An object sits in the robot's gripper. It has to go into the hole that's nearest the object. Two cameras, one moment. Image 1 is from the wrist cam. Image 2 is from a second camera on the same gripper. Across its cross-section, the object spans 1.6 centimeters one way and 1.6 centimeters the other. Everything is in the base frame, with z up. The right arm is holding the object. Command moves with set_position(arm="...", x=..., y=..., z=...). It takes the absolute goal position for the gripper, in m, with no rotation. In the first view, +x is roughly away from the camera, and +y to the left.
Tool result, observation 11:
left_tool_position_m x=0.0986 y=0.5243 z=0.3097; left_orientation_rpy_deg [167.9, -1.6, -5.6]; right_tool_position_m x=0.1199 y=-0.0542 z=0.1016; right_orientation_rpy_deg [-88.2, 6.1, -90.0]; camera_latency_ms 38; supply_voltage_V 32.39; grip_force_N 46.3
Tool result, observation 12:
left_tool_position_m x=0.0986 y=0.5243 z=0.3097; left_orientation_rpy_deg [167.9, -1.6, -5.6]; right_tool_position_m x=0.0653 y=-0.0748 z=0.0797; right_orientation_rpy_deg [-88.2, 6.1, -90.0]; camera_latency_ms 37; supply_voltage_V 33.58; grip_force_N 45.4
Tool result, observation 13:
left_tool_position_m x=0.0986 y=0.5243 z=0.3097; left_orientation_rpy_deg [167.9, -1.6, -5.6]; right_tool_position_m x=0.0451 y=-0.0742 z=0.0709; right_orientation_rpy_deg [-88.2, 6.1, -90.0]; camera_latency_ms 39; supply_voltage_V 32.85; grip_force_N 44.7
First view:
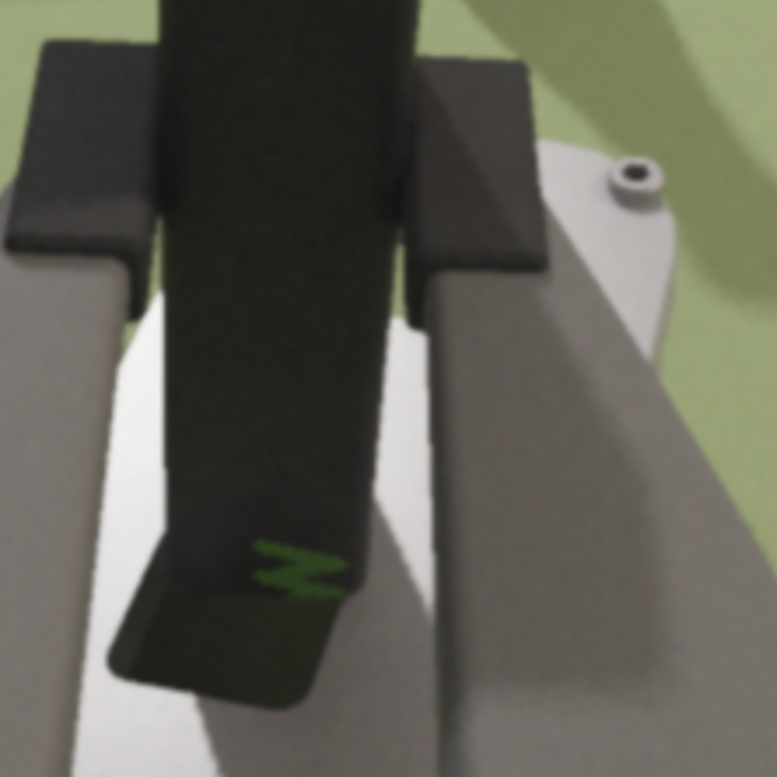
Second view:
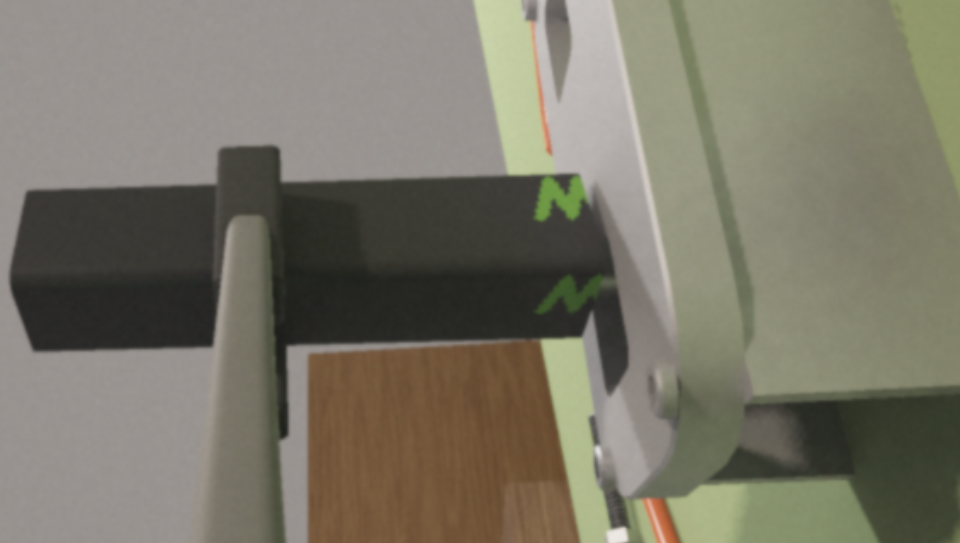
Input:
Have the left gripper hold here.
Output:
set_position(arm="left", x=0.0986, y=0.5243, z=0.3097)

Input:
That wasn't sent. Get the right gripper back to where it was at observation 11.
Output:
set_position(arm="right", x=0.1199, y=-0.0542, z=0.1016)
